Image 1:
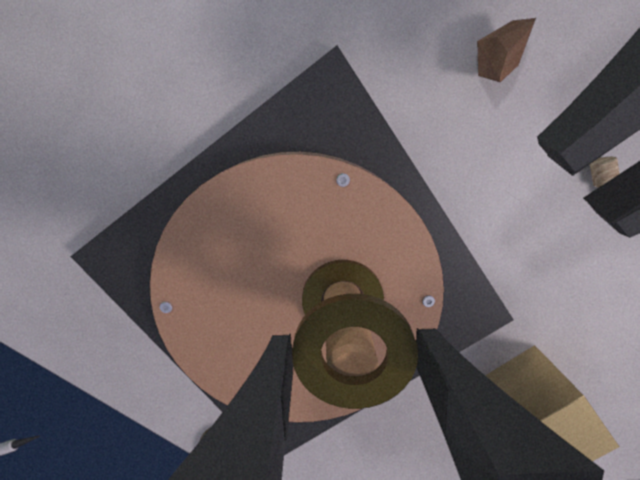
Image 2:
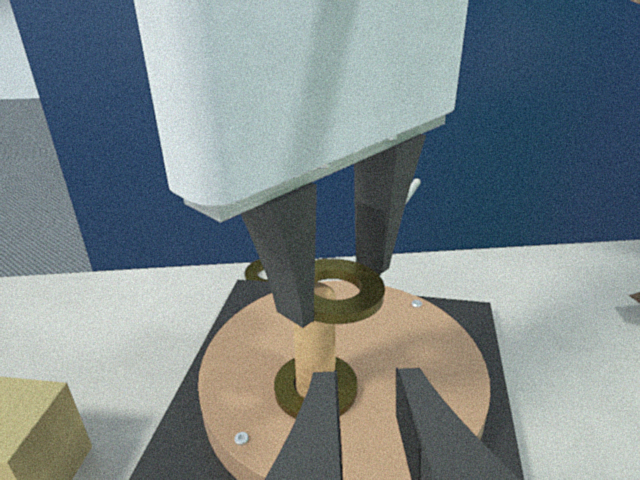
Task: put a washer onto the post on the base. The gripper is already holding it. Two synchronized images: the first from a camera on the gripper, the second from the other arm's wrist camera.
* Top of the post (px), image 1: [352, 369]
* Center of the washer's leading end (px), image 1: [353, 348]
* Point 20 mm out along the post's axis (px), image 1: [358, 410]
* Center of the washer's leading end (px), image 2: [334, 293]
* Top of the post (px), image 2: [313, 291]
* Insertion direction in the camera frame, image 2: [0.01, 0.85, 0.53]
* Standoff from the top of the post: 4.8 mm
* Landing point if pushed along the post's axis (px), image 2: [334, 303]
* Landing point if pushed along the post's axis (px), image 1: [352, 340]

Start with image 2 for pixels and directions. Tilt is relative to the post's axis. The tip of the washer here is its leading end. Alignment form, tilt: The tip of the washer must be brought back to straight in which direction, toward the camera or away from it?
The tip must be brought back 2.1° away from the camera.

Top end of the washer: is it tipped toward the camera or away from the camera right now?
away

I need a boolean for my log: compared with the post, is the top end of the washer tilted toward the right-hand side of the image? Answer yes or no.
yes

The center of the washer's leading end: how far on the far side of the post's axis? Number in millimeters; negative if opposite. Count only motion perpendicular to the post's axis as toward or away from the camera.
-8.1

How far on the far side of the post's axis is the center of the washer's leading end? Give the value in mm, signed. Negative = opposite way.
-8.1

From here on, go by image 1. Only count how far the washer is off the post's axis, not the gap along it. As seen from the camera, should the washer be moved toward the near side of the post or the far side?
far

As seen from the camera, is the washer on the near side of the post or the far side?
near
